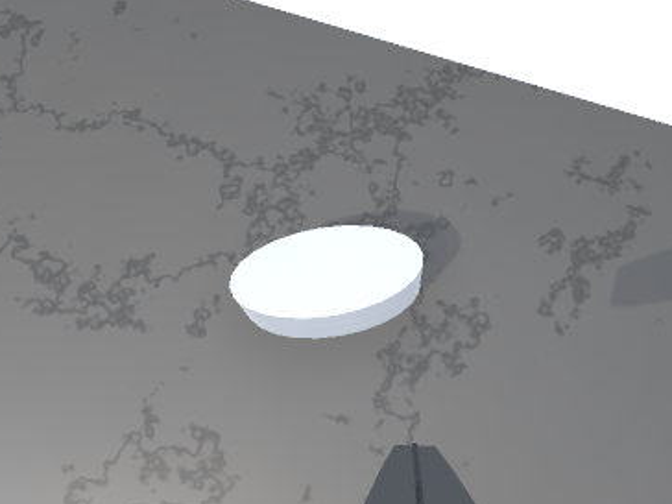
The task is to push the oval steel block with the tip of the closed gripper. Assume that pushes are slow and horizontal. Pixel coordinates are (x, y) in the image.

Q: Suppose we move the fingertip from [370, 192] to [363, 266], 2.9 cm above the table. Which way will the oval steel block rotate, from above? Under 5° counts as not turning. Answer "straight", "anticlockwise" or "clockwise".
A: clockwise
